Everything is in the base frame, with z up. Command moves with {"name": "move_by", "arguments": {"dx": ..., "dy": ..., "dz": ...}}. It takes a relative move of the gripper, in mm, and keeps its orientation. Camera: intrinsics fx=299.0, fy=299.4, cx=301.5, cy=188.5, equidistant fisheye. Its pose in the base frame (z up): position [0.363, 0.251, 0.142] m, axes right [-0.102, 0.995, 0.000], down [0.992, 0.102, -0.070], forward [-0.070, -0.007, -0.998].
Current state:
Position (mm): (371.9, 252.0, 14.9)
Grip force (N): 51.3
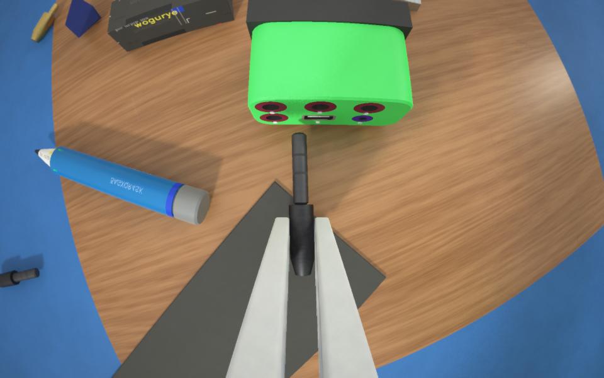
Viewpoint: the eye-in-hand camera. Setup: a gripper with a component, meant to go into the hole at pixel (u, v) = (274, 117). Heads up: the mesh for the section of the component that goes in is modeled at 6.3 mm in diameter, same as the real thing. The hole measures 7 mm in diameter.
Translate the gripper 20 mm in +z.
{"name": "move_by", "arguments": {"dx": 0.0, "dy": 0.0, "dz": 20.0}}
